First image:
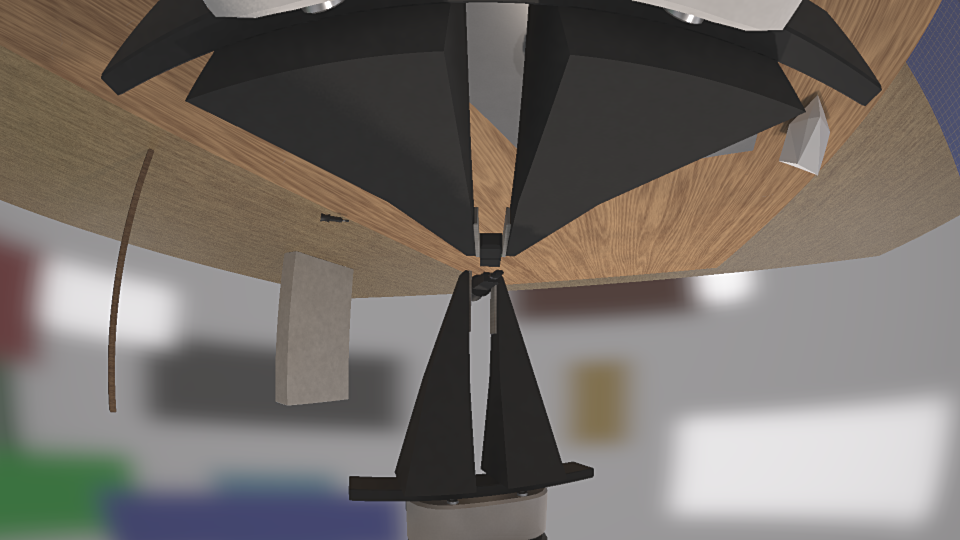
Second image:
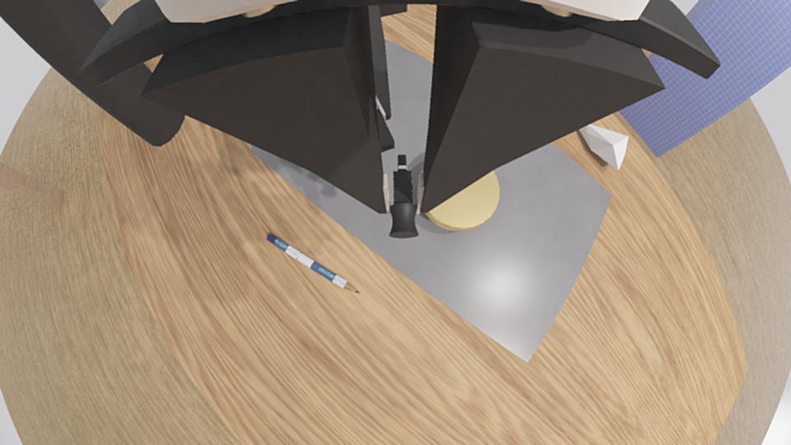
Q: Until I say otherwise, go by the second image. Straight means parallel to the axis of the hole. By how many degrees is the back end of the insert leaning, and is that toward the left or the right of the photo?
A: 20°, toward the left.

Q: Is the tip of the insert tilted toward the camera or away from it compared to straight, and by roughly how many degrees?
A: Away from the camera, 5°

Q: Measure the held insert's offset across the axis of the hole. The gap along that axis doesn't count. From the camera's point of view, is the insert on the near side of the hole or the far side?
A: The near side.

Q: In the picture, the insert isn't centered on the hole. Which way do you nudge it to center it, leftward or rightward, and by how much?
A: Leftward, 5.0 mm

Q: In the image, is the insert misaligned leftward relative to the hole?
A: No

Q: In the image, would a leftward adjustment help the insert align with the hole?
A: Yes
